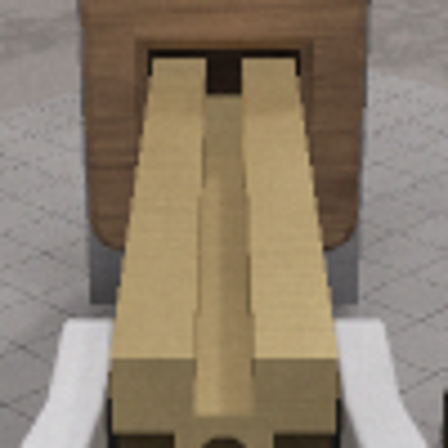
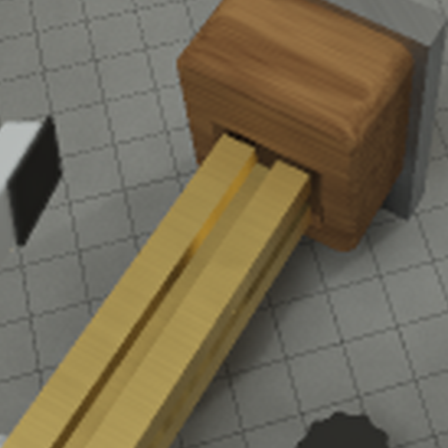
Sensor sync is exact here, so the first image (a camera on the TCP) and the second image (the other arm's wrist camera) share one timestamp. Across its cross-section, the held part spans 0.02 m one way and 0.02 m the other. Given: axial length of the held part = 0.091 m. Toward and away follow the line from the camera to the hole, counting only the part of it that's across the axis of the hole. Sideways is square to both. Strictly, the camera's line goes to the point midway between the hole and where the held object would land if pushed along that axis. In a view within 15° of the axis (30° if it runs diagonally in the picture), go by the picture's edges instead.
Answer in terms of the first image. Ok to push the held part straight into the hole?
Yes. It's lined up and straight, so slide it straight in.
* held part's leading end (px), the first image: (223, 125)
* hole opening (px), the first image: (223, 125)
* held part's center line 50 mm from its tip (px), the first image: (223, 267)
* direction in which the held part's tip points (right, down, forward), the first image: [0.00, -0.44, 0.90]
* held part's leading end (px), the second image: (268, 178)
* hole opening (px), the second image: (269, 177)
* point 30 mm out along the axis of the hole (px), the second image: (190, 295)
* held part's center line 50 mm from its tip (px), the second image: (131, 384)
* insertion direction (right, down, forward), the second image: [0.46, -0.74, 0.49]
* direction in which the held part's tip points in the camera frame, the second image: [0.46, -0.74, 0.49]
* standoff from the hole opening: 0.2 mm
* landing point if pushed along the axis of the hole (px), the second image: (269, 177)
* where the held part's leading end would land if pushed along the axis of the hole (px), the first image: (223, 125)
